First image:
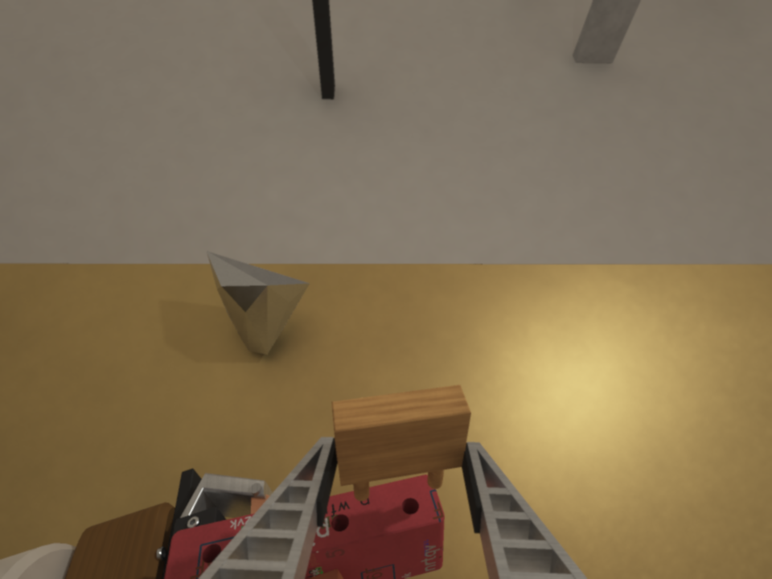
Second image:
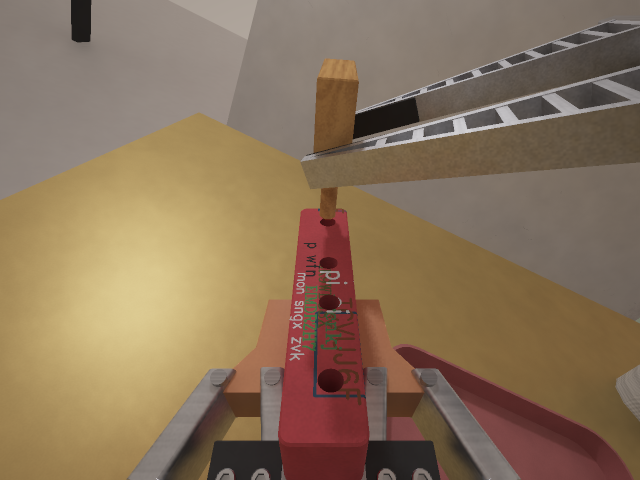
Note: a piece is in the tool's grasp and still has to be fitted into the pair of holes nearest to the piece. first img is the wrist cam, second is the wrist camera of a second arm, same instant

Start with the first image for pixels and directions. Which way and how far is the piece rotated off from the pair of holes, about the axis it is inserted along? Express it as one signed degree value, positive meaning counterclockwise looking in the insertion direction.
-3°

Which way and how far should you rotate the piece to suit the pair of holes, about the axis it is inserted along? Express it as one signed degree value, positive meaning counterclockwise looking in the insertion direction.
+3°

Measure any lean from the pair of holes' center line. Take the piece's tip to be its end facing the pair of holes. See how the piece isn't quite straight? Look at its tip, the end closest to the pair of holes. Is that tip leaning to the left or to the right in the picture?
Left

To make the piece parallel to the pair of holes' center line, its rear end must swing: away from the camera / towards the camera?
away

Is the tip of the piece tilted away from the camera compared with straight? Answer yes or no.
yes

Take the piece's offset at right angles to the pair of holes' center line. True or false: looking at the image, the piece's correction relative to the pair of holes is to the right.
False

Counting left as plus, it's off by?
-8.6 mm

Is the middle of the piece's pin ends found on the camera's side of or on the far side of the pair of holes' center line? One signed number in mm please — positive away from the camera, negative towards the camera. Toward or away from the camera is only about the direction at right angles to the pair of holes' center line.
1.0

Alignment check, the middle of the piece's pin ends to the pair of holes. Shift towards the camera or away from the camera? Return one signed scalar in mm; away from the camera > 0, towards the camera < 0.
-1.0

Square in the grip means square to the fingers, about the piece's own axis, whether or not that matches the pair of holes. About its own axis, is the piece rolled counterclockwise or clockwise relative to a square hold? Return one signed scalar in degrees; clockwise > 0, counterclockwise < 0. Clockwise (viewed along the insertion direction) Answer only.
-12
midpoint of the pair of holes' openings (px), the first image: [375, 514]
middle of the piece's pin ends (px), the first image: [398, 488]
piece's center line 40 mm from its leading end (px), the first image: [400, 412]
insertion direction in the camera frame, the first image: [0.05, 0.83, 0.55]
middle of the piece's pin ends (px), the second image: [328, 199]
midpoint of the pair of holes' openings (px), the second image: [328, 240]
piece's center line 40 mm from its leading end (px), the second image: [338, 76]
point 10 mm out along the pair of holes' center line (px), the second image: [328, 216]
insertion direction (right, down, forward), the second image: [0.00, 0.81, 0.59]
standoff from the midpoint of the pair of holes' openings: 12.0 mm
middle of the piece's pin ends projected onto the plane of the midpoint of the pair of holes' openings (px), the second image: [328, 227]
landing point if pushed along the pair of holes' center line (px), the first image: [399, 508]
